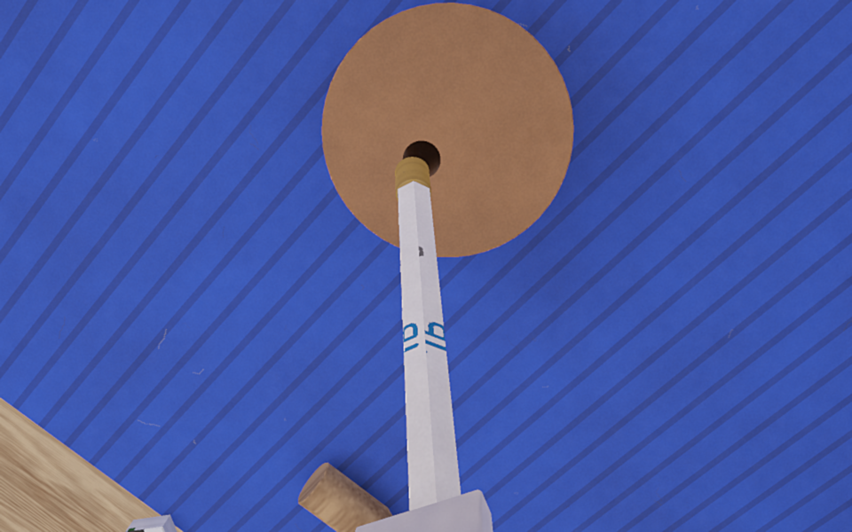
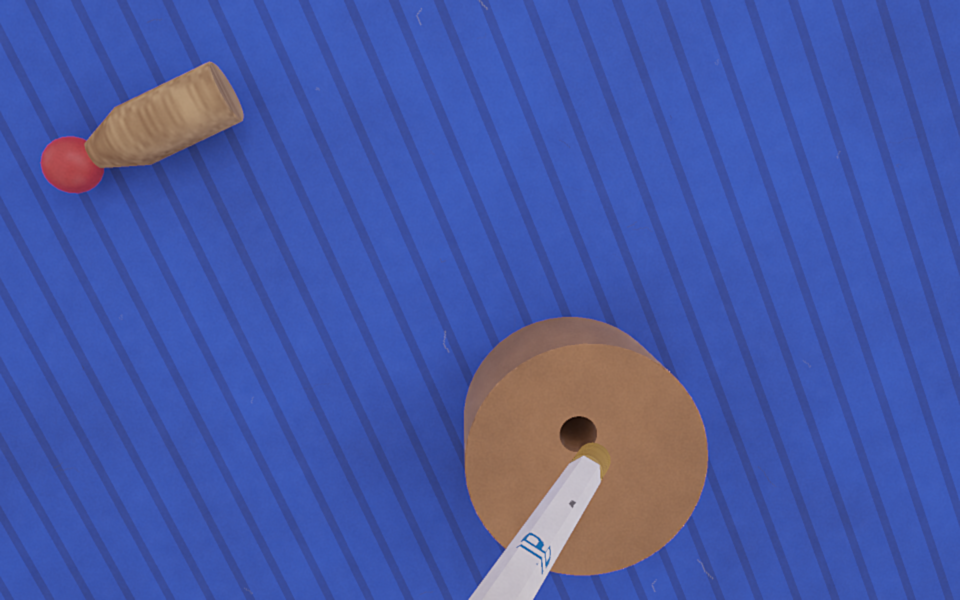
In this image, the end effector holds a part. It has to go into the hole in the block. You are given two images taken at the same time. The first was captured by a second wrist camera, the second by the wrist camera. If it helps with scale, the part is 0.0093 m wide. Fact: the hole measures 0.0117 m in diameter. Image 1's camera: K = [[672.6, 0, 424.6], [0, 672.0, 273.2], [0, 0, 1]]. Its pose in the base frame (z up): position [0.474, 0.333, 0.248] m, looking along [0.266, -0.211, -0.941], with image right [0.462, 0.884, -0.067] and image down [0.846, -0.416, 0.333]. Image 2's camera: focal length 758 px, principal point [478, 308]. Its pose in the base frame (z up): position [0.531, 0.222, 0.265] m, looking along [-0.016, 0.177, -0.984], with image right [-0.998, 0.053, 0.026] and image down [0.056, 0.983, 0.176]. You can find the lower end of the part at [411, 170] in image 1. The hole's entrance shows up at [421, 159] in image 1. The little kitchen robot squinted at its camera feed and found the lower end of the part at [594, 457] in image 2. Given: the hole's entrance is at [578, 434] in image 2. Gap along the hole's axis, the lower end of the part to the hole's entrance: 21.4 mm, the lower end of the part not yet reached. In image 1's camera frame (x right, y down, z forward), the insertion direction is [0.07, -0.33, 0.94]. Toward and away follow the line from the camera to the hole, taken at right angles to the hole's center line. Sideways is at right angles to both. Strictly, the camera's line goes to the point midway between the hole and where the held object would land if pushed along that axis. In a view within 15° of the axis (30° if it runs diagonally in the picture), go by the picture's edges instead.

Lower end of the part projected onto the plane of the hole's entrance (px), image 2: [582, 432]
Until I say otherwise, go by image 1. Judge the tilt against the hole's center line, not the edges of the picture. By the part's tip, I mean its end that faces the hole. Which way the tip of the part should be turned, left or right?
It should be turned to the right.
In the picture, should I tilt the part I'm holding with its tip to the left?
No
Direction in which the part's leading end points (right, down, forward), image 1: [-0.05, -0.64, 0.76]
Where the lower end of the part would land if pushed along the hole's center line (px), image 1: [417, 156]
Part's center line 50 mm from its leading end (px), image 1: [420, 290]
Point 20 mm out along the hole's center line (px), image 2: [589, 458]
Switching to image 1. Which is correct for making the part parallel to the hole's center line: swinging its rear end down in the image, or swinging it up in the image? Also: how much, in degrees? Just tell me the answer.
Up, 21°
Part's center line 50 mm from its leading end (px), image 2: [548, 528]
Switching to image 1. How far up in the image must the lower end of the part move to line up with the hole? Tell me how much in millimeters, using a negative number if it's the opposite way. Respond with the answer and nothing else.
-0.9
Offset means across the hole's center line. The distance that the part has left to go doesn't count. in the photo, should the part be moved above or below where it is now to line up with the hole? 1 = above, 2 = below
2
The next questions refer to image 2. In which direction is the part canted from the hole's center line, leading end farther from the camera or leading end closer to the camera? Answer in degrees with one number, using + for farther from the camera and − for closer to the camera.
12
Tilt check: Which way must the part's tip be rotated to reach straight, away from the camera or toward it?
The tip must be rotated 12° toward the camera.
